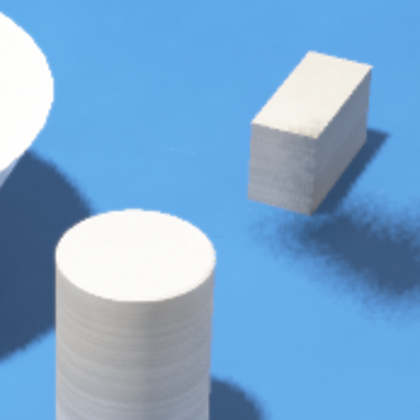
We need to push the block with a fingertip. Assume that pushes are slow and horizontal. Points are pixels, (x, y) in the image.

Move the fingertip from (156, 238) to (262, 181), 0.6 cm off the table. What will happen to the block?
It slides along with almost no turn.
